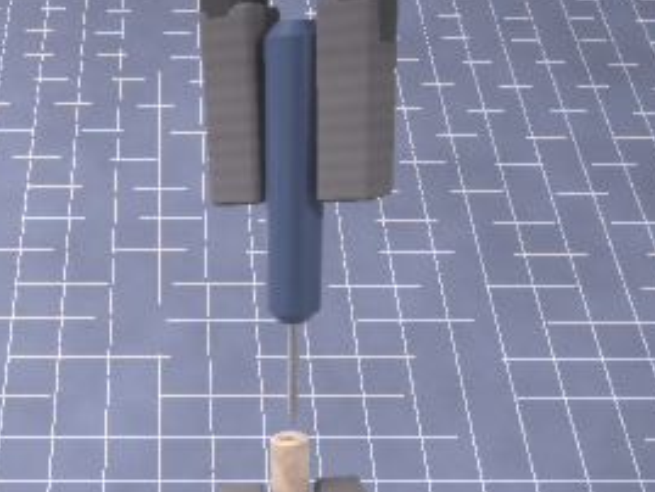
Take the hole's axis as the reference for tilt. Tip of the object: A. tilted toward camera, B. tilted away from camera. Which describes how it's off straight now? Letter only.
B

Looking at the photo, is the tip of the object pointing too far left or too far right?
It's pointing too far left.

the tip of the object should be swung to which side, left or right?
right

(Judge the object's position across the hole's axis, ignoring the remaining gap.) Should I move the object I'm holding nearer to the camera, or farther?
I should move it farther.
